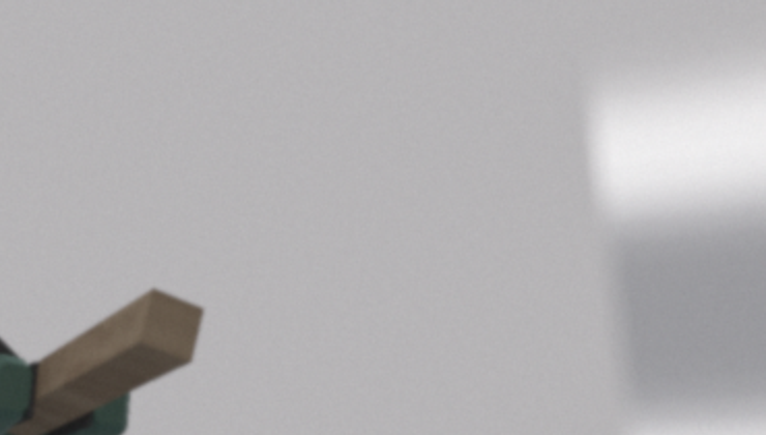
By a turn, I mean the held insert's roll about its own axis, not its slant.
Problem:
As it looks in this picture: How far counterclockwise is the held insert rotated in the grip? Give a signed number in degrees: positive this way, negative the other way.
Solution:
-11
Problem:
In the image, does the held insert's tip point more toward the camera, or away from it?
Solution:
toward
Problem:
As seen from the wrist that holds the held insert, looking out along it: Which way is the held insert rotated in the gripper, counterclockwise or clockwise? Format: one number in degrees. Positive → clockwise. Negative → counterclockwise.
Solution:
-11
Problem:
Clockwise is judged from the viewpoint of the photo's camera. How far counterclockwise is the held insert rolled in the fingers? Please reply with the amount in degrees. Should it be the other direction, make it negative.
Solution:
-11
